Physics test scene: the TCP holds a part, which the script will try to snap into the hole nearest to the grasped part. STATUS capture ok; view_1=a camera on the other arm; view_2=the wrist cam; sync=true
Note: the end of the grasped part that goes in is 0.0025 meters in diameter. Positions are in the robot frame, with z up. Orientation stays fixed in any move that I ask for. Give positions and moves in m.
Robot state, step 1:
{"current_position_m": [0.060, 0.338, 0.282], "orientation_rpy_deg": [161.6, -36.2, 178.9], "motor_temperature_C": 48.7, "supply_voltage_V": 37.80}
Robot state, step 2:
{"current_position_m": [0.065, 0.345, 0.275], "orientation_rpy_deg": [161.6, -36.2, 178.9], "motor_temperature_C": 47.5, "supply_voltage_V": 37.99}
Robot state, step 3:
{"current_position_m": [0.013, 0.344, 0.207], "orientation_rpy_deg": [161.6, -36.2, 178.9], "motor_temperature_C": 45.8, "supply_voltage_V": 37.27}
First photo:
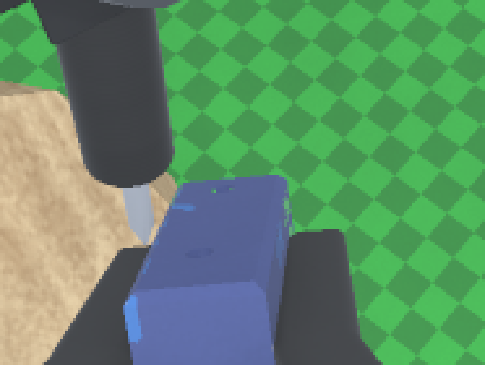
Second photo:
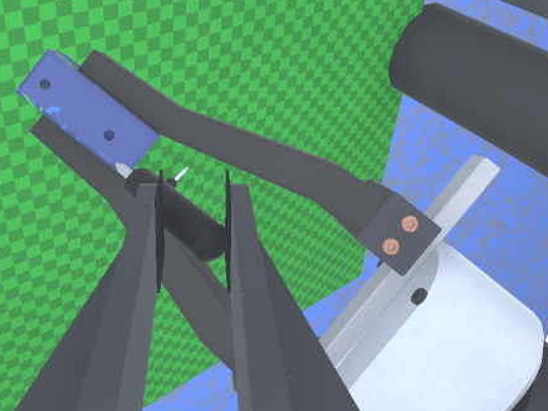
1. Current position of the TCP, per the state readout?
[0.013, 0.344, 0.207]
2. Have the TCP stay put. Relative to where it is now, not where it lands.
[0.000, 0.000, 0.000]
